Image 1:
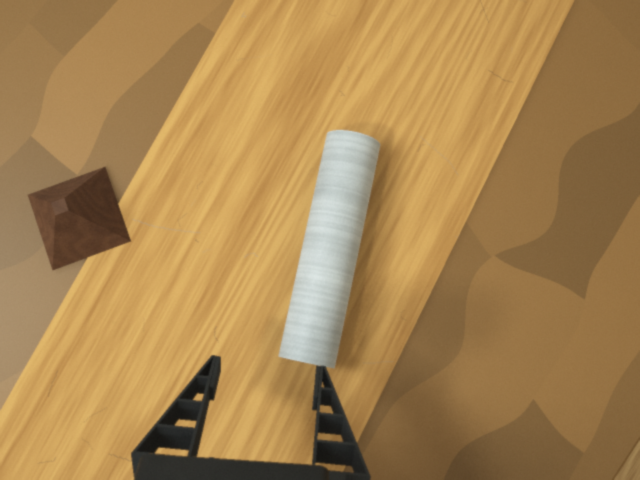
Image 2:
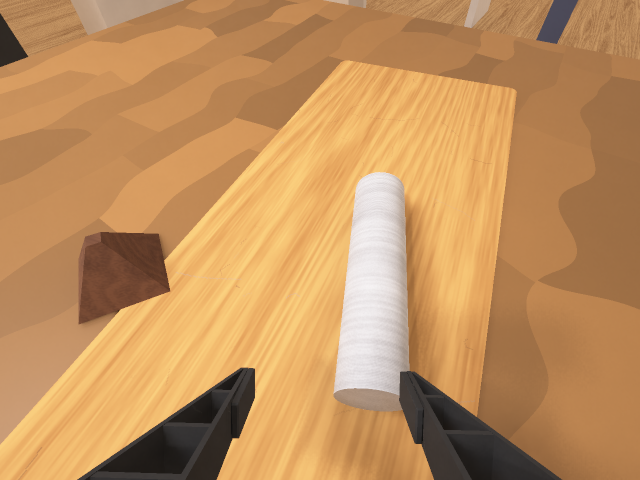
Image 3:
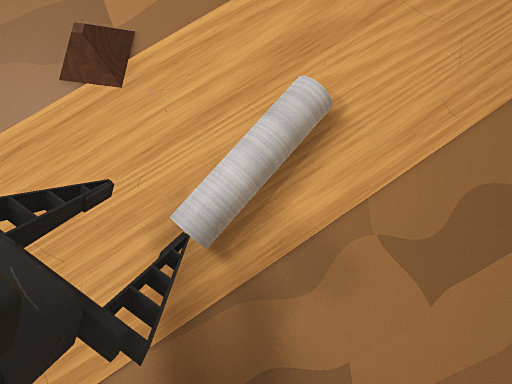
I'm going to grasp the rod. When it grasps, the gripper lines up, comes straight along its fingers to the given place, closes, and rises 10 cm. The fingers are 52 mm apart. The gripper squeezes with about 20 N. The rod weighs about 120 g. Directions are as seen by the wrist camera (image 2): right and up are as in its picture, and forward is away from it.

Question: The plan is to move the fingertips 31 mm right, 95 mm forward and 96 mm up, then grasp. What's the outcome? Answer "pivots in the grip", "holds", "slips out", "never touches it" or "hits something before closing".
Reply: never touches it

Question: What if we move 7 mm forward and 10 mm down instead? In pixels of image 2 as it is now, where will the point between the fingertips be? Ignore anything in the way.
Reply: (327, 403)

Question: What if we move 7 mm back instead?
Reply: (327, 393)

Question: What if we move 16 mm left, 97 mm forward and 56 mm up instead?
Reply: (298, 234)

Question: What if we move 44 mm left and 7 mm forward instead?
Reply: (212, 375)

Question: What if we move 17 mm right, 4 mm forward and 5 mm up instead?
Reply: (373, 367)

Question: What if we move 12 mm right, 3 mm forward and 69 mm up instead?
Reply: (359, 193)
